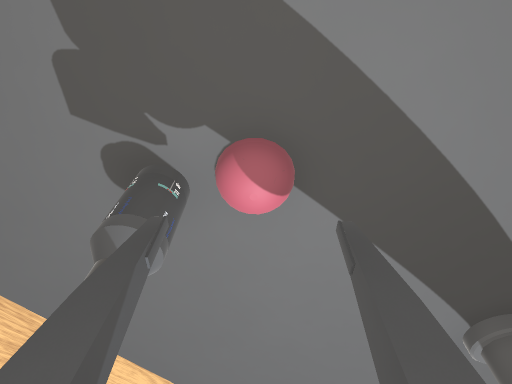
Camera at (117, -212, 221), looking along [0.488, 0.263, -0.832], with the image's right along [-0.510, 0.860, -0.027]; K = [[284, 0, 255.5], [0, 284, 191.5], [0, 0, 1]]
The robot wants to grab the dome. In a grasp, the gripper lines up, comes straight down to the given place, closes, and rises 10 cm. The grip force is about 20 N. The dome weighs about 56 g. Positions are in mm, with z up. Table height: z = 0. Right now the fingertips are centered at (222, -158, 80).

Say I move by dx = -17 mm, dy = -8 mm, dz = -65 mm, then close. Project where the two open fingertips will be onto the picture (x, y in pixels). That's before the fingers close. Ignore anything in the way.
(188, 150) and (324, 154)

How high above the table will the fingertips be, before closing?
15 mm

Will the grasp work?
No.

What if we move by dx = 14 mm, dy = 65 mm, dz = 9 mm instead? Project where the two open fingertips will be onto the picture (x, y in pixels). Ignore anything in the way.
(244, 279) and (398, 284)

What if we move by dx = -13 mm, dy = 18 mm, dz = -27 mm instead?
(207, 195) and (359, 199)
